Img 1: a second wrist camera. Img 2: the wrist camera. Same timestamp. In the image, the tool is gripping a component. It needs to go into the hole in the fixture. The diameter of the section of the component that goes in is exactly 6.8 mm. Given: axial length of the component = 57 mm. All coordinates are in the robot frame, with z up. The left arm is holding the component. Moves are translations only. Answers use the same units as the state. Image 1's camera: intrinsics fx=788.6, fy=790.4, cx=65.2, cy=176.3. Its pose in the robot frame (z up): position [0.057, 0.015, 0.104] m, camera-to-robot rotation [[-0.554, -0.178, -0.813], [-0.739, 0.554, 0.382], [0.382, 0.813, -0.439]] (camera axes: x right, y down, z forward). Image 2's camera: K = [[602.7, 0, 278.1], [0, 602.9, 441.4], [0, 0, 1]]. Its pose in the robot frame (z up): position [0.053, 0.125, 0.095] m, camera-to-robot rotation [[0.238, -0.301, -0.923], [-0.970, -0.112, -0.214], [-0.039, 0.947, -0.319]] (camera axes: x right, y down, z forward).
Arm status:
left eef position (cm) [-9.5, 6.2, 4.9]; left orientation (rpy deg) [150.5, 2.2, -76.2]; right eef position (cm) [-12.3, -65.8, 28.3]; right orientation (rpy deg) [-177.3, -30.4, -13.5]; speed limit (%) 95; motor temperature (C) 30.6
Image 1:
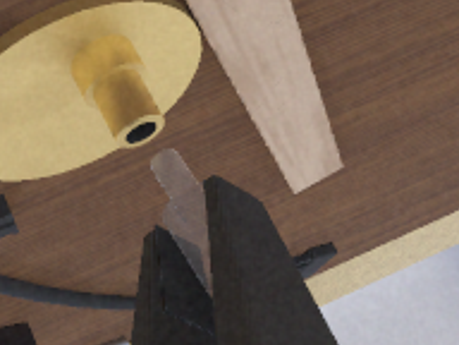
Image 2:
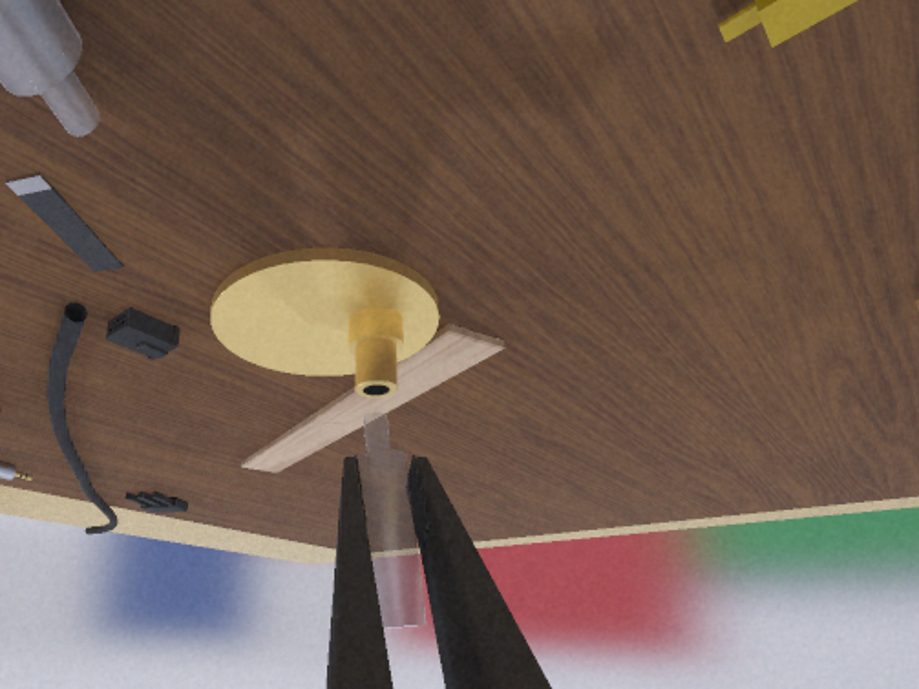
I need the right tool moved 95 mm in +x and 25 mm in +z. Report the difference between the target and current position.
[9.5, 0.0, 2.5]
